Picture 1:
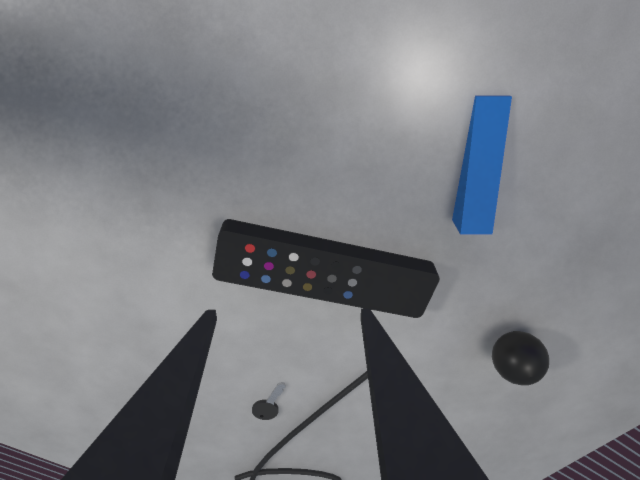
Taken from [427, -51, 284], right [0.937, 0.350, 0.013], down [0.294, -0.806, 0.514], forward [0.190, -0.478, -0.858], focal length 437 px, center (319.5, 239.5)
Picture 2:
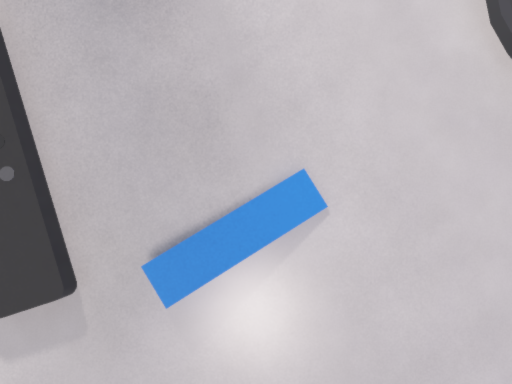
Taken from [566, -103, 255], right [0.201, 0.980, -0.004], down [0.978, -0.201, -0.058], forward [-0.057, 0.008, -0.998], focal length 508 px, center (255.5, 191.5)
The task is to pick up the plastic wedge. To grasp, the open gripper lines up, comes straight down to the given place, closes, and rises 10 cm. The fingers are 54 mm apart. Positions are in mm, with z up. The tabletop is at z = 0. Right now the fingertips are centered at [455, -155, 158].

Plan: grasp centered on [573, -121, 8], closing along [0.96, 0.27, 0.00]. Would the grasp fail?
No
